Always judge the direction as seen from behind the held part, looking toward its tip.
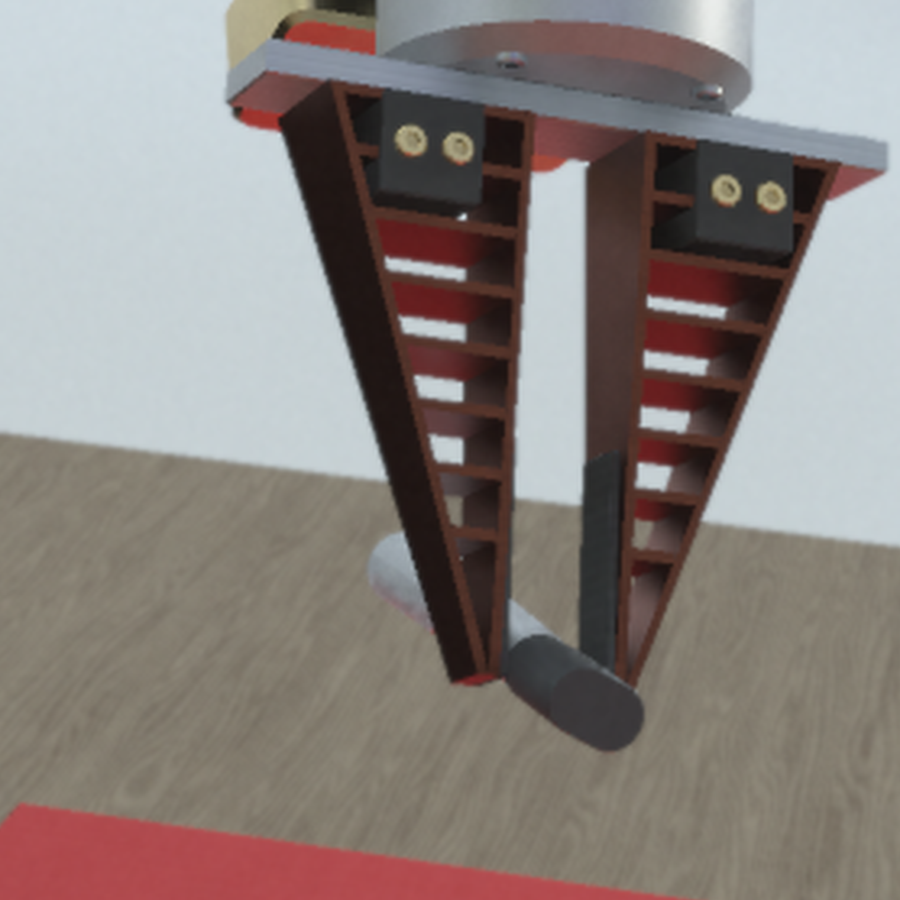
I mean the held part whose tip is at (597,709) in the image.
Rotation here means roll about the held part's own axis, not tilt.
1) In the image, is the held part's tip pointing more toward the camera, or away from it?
Toward
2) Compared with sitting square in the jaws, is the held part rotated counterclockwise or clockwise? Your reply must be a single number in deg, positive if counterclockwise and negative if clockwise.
20.3
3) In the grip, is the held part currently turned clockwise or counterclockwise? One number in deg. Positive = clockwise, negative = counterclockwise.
-20.3
